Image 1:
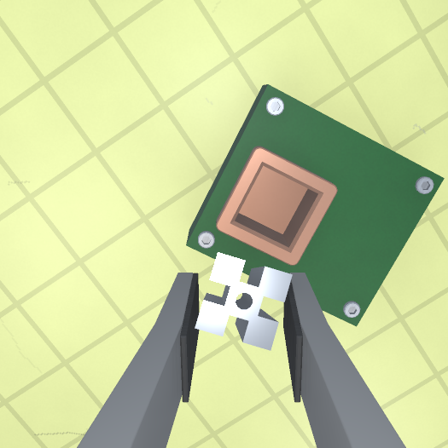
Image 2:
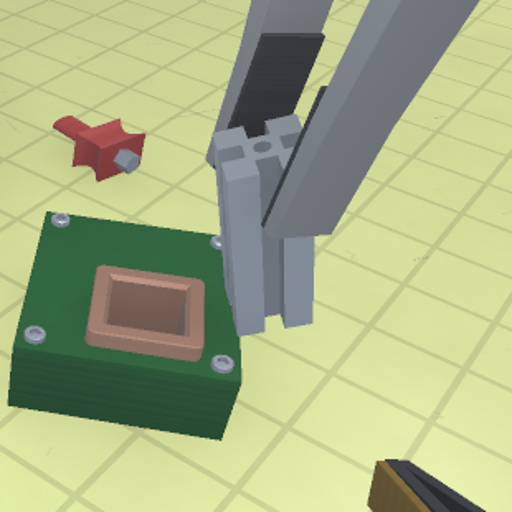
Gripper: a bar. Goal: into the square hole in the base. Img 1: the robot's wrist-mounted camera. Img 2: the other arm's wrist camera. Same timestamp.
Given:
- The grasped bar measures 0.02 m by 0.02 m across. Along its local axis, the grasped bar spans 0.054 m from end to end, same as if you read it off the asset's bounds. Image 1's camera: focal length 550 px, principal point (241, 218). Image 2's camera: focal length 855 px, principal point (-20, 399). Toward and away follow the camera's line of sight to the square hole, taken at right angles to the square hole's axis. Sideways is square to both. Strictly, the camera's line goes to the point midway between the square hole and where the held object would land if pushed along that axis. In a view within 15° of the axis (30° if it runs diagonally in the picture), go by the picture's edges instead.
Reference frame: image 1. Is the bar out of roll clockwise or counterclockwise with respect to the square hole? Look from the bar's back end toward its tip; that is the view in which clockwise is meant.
Counterclockwise

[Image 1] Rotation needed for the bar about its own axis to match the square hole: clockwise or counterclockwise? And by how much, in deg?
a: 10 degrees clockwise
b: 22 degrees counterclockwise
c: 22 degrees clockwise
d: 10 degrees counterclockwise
a
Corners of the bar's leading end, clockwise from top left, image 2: (225, 288), (295, 274), (312, 323), (237, 337)

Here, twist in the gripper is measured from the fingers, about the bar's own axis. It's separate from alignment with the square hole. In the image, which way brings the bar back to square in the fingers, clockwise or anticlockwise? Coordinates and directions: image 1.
anticlockwise
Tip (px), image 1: (236, 293)

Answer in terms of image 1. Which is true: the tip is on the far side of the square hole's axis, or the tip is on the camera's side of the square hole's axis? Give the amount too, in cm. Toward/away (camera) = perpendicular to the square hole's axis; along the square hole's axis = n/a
2.52 cm to the far side

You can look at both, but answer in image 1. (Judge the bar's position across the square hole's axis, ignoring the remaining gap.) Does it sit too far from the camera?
Yes.

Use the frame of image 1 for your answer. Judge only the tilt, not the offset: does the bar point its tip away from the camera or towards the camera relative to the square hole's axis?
Away

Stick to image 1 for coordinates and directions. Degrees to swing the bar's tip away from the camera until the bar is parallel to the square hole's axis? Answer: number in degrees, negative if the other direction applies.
-18
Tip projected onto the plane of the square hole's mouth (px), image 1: (235, 288)
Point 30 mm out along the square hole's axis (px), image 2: (168, 215)
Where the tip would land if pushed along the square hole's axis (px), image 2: (262, 319)
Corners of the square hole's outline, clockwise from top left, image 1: (263, 166), (319, 194), (289, 248), (234, 221)
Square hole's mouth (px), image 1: (276, 208)
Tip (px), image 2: (267, 305)
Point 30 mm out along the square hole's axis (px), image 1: (287, 228)
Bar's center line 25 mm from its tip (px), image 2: (265, 238)
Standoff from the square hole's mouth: 0.52 cm
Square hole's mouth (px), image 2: (148, 303)

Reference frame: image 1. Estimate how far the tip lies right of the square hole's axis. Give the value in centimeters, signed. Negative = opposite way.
-2.10

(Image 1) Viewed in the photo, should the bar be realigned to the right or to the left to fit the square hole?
Right
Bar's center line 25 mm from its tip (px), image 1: (239, 296)

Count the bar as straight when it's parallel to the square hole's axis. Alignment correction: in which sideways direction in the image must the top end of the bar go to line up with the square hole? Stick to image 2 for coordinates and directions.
Right

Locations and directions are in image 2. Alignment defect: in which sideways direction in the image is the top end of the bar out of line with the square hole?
Left
